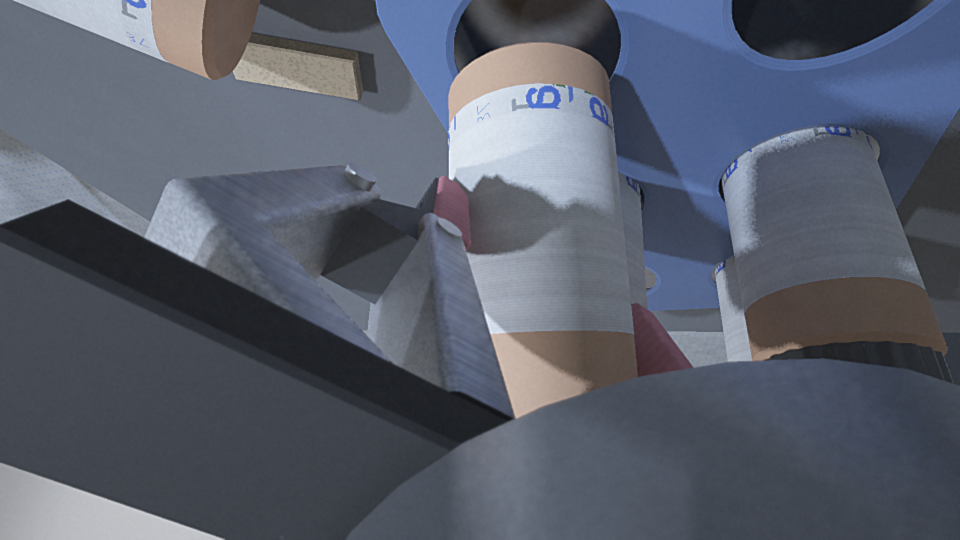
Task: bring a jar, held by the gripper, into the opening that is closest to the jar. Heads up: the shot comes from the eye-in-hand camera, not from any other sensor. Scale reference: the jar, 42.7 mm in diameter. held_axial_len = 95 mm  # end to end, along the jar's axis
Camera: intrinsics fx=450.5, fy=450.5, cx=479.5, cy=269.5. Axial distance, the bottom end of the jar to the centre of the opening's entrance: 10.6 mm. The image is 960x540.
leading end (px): [527, 93]
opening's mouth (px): [534, 59]
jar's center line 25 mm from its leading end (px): [531, 178]
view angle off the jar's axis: 55.6 deg
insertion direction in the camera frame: [0.11, -0.88, 0.46]
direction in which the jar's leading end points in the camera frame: [-0.02, -0.97, 0.23]
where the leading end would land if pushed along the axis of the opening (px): [529, 66]

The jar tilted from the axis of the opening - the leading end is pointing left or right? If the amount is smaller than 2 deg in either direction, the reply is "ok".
left

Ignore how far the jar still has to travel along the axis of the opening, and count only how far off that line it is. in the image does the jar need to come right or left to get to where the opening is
right

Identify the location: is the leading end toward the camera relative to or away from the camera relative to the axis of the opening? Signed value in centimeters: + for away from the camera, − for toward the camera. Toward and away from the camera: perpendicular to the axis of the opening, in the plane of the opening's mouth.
0.24

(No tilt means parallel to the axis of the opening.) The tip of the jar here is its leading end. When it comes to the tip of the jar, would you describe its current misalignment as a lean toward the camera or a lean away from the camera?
Toward

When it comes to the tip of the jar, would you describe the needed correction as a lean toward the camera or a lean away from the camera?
Away
